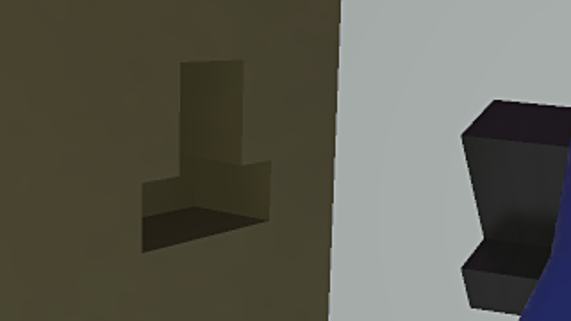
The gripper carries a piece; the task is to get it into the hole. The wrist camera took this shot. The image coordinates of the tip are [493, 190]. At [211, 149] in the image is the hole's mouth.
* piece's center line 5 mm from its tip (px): [538, 195]
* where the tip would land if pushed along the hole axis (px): [211, 140]
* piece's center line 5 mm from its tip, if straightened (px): [538, 198]
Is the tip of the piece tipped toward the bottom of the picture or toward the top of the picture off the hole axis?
down
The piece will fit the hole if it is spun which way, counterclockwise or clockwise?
clockwise
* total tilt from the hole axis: 3°
